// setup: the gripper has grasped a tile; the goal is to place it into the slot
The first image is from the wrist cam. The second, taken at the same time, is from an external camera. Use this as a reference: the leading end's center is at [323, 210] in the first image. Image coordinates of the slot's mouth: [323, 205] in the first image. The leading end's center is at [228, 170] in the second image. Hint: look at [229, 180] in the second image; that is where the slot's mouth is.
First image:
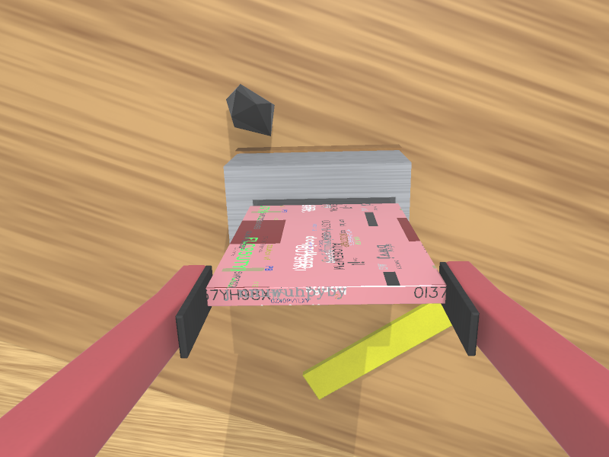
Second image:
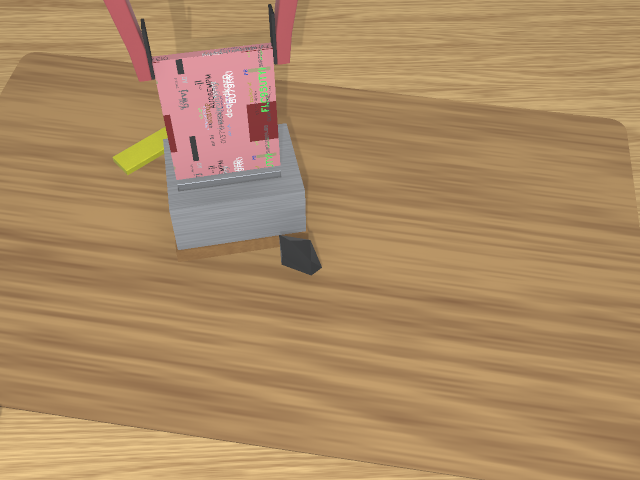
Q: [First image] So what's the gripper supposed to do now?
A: It's lined up and straight, so slide it straight in.
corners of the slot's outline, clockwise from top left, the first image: [252, 200], [395, 197], [395, 210], [253, 212]
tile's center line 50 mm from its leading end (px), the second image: [219, 107]
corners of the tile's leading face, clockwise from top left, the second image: [175, 174], [279, 160], [280, 165], [176, 180]
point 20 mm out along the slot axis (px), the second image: [226, 157]
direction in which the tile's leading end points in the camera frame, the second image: [0.01, 0.68, 0.73]
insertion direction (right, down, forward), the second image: [0.01, 0.68, 0.73]
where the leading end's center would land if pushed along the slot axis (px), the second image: [229, 180]
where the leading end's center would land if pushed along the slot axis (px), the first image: [323, 205]
